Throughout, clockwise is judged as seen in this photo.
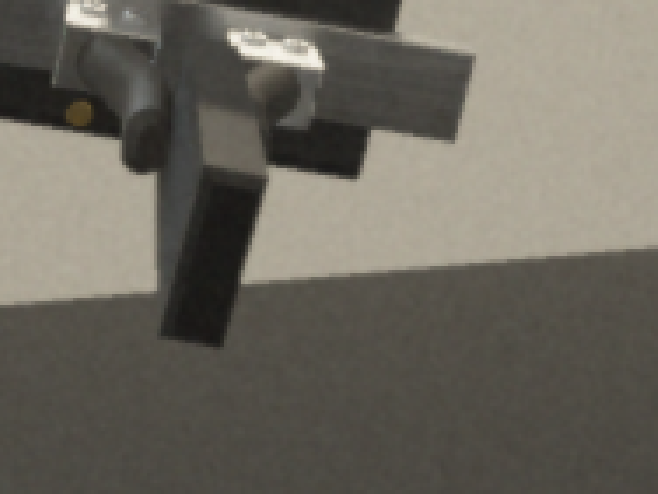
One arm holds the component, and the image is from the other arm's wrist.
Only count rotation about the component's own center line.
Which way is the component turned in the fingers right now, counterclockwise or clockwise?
Clockwise
